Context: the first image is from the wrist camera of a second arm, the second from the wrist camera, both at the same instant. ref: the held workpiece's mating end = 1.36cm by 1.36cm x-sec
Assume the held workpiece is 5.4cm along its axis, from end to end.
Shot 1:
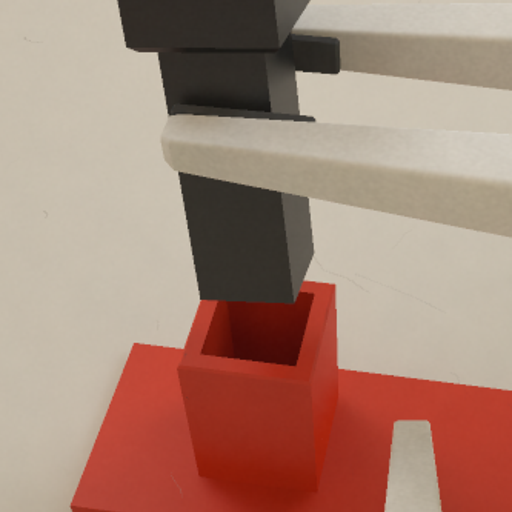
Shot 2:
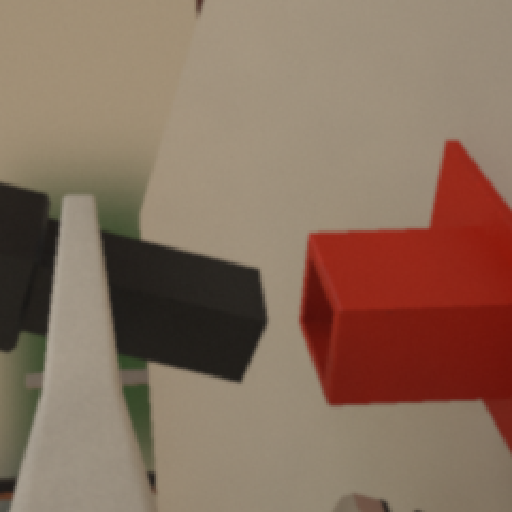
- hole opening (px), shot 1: (258,323)
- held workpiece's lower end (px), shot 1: (259,275)
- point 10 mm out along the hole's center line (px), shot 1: (254,279)
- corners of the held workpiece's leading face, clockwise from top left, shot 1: (226,250), (314,253), (294,303), (200,299)
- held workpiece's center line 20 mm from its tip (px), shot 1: (241,151)
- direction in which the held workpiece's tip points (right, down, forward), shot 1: [0.04, 0.85, 0.53]
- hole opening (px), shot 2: (317,317)
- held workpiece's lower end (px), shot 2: (250,325)
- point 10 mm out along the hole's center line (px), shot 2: (258,319)
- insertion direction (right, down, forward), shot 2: [1.00, -0.03, 0.02]
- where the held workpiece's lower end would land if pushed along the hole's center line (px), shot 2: (318,322)
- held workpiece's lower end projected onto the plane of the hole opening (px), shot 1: (264,325)
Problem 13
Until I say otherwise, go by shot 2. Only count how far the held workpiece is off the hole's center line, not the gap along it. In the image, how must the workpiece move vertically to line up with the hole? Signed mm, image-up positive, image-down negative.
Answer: +0.9 mm
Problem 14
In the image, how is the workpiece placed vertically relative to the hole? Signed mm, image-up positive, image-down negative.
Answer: -0.9 mm
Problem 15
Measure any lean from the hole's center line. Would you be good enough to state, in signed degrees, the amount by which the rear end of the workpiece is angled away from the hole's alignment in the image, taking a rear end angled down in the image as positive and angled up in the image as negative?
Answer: -15°
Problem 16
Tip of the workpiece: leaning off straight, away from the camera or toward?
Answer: Away
